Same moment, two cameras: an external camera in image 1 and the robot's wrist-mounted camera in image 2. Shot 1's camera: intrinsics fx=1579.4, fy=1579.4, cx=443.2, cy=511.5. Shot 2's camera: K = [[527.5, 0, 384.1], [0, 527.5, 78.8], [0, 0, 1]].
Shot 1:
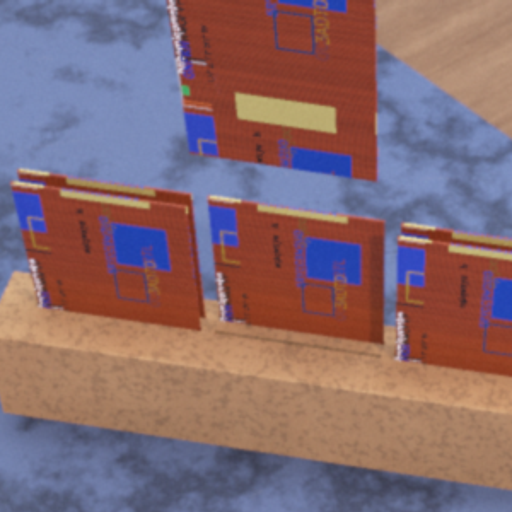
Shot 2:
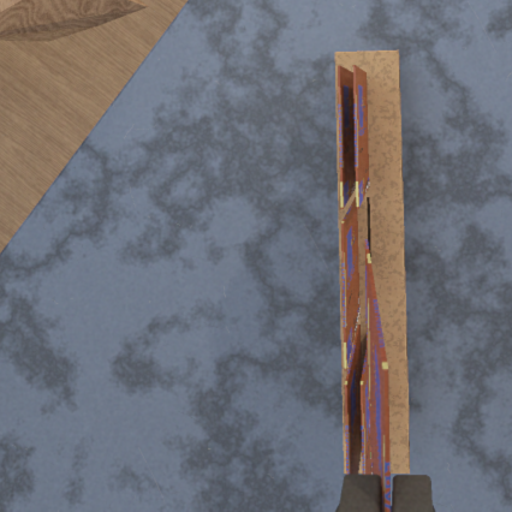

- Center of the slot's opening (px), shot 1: [297, 343]
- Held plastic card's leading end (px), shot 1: [283, 167]
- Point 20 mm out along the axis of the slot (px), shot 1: [295, 298]
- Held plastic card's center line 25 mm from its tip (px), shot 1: [278, 101]
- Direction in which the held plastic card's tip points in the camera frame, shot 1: [-0.03, 0.52, 0.85]
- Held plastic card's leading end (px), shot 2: [367, 324]
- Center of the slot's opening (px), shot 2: [369, 255]
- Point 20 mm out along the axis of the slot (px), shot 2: [366, 269]
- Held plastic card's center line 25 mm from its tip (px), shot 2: [371, 361]
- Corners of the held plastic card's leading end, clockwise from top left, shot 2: [364, 244], [367, 243], [370, 405], [367, 405]
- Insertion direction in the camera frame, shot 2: [0.04, 0.04, 1.00]
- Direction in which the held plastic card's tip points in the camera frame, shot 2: [-0.07, 0.05, 1.00]
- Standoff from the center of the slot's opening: 75.8 mm
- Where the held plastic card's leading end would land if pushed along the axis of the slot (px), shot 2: [380, 255]
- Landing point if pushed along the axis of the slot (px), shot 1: [293, 354]

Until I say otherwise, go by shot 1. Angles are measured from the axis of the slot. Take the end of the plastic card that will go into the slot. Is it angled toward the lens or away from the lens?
Away from the lens

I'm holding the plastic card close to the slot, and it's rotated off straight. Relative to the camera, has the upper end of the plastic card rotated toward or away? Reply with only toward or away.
toward

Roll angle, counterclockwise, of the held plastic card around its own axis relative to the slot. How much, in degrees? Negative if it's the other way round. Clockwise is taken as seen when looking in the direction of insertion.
0

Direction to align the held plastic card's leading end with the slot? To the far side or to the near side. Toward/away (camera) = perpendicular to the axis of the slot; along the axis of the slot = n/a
Far side

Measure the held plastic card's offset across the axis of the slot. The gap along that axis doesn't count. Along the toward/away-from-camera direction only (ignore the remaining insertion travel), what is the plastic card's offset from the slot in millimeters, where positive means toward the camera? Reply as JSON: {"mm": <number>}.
{"mm": 4.7}

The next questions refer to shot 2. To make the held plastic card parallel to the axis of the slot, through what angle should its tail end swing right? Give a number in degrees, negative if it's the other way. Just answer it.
-6

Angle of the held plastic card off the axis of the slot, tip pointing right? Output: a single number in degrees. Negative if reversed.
-6
